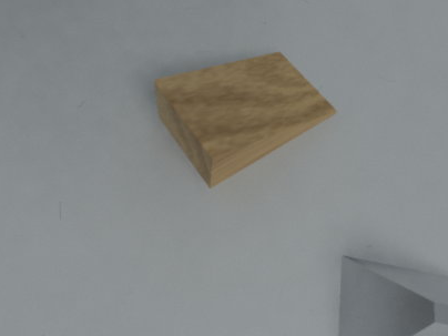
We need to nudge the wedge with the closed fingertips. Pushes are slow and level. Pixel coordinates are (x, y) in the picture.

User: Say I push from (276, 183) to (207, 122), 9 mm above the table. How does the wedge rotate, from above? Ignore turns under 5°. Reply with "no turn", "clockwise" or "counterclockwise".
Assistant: clockwise
